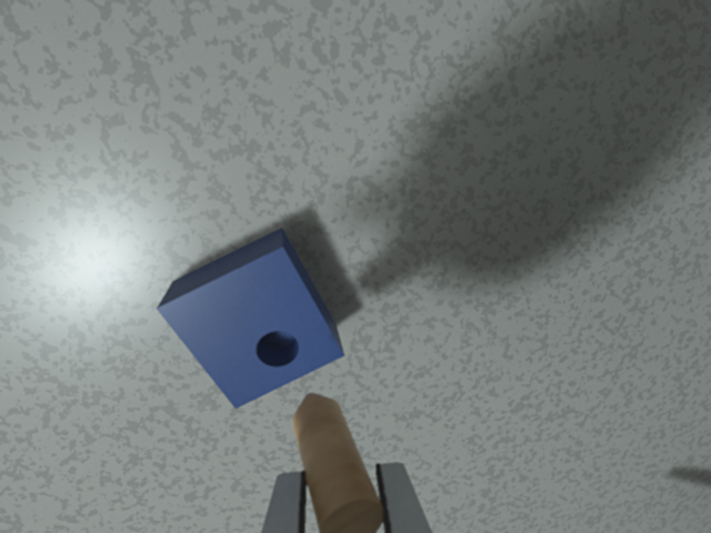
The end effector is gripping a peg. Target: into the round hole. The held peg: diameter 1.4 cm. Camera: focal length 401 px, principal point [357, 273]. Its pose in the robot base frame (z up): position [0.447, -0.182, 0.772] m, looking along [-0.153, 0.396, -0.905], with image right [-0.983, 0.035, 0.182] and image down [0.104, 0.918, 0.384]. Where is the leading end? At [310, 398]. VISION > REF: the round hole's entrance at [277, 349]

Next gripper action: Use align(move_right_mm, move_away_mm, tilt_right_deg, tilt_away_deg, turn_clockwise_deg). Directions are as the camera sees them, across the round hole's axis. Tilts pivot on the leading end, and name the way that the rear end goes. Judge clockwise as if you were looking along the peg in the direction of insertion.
align(-9.5, -3.9, -8, 1, 0)

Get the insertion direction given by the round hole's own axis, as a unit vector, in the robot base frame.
[0.00, 0.00, -1.00]

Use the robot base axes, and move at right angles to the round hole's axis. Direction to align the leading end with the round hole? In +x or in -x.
+x

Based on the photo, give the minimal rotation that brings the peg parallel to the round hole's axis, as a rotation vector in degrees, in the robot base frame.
[0, 8, 0]

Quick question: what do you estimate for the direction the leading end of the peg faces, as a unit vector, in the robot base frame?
[0.14, 0.01, -0.99]

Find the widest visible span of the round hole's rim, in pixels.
43 px

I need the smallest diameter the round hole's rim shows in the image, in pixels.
36 px

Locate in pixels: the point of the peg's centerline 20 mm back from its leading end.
[327, 448]

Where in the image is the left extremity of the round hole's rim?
[255, 351]

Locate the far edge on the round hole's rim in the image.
[278, 366]

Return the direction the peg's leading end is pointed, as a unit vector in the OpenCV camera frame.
[-0.31, -0.36, 0.88]

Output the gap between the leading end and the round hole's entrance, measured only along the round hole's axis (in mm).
22.2 mm

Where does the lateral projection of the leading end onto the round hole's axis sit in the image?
[277, 391]

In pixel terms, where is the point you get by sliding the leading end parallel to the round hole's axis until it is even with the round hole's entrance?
[306, 356]

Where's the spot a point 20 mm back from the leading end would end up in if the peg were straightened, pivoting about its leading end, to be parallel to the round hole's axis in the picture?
[316, 451]

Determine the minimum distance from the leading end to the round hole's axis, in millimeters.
10.3 mm
